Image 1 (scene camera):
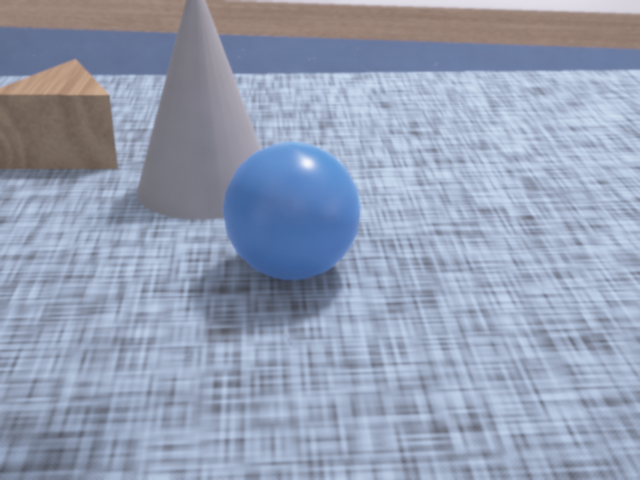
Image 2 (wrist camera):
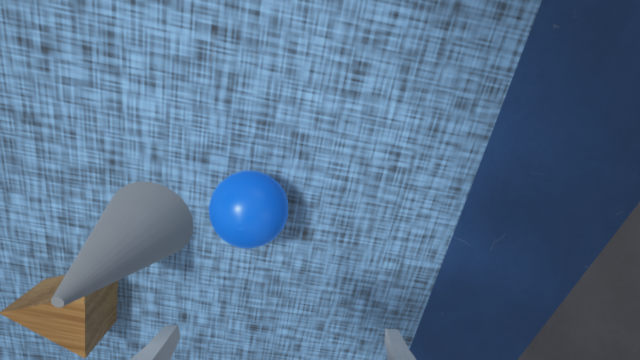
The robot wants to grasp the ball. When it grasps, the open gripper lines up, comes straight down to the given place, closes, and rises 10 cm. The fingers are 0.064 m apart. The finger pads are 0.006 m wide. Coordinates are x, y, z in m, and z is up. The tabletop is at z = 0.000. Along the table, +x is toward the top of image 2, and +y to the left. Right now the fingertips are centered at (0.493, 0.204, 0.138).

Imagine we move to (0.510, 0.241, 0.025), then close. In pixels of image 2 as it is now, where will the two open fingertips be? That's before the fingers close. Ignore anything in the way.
(194, 170) and (294, 172)

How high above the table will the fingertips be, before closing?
0.025 m

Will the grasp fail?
Yes.
